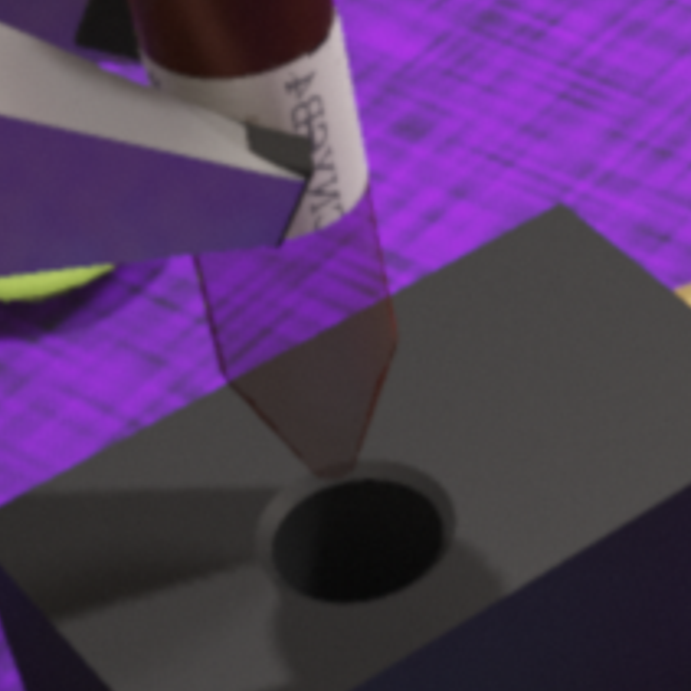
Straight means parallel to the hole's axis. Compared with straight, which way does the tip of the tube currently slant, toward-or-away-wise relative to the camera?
Toward the camera
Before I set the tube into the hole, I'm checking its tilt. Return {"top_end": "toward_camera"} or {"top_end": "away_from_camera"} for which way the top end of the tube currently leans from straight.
{"top_end": "away_from_camera"}
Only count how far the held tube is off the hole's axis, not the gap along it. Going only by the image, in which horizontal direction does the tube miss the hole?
Leftward
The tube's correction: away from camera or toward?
Away from the camera.
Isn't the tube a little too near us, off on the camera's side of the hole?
Yes
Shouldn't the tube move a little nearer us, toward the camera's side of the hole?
No
